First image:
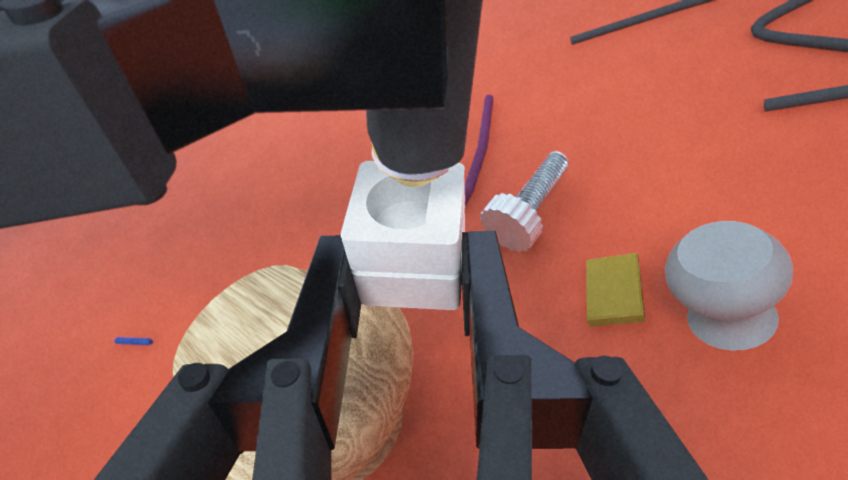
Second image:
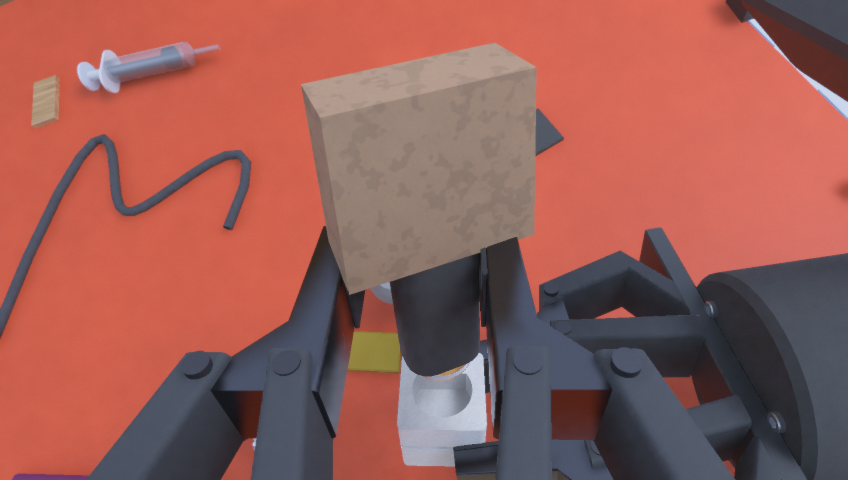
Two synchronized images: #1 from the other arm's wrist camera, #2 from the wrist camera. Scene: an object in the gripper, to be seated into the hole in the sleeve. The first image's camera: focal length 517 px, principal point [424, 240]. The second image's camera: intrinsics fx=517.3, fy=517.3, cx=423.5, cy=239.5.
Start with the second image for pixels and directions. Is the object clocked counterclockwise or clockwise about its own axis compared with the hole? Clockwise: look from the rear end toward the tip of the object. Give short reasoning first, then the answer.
Across its tip, its midline runs from [429, 372] to [453, 363]
Matched to the hole, that would run from [428, 368] to [455, 367]
So it's rolled about 24° counterclockwise
=> Counterclockwise

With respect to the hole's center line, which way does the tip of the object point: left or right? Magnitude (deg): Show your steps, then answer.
Tip at [441, 367]
50 mm back along its center line: [428, 210]
If it were straight, that would be at [436, 227]
The difference has a component of 7.6 px left
At about 5.14 px/mm, that's 7.6 / 5.14 = 1.5 mm
Its rear end leans asin(1.5 / 50) = 2° that way, so its tip points right
=> Right, 2°

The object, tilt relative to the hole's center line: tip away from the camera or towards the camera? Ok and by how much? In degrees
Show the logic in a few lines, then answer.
Tip at [441, 367]
50 mm back along its center line: [428, 210]
If it were straight, that would be at [436, 227]
The difference has a component of 18.0 px away from the camera
At about 3.48 px/mm, that's 18.0 / 3.48 = 5.2 mm
Its rear end leans asin(5.2 / 50) = 6° that way, so its tip points towards the camera
=> Towards, 6°
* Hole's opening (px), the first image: [405, 199]
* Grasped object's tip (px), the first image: [413, 174]
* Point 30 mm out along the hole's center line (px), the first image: [387, 64]
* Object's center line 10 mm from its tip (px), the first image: [415, 131]
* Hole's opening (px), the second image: [442, 388]
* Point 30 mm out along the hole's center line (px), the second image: [439, 321]
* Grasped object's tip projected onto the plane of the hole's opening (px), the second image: [442, 381]
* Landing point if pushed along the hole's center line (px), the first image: [416, 199]
